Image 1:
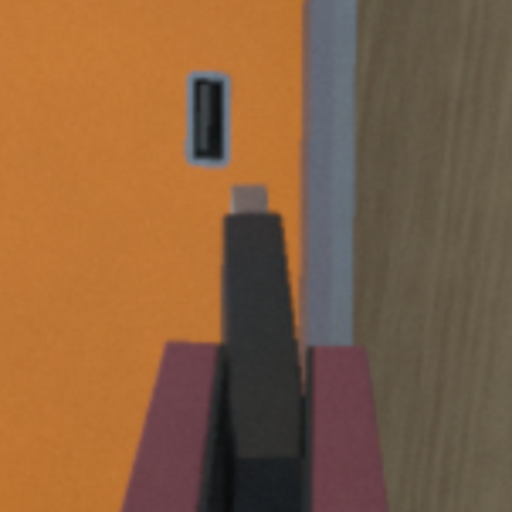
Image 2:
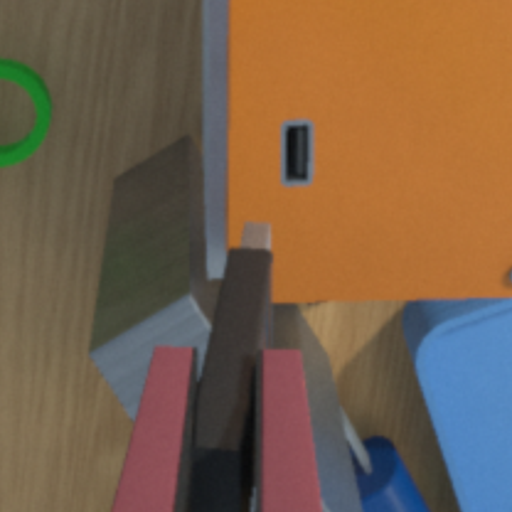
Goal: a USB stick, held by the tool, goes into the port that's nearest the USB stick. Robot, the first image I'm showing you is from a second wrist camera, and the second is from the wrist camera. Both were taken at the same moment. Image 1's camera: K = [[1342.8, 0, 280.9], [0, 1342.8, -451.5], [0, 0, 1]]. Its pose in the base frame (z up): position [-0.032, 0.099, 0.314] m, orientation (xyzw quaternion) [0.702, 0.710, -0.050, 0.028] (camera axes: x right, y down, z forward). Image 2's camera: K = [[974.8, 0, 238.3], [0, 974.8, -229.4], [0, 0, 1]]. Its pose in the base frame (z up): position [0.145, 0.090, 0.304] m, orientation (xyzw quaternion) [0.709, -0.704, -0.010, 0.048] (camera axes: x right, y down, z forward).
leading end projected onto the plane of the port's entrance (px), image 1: (279,120)
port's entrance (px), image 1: (208,119)
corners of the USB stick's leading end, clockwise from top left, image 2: (244,220), (270,222), (269,289), (244,287)
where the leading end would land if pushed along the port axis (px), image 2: (244,156)
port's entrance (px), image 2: (297,153)
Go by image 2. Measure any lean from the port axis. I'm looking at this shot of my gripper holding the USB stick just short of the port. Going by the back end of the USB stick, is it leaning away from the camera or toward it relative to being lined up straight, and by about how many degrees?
Toward the camera, 3°
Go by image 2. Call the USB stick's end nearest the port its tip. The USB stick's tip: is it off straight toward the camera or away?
Away, by 3°.
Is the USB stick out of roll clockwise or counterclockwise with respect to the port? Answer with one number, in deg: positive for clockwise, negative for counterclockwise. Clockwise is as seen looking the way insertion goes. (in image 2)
0
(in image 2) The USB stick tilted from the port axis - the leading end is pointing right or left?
right
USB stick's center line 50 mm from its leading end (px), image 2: (218,483)
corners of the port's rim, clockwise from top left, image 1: (193,77), (224,79), (223,160), (192,159)
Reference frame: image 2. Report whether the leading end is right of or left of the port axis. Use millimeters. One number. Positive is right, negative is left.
-10.9
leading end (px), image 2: (257,255)
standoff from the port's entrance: 36.0 mm
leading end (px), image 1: (248,232)
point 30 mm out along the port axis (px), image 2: (316,232)
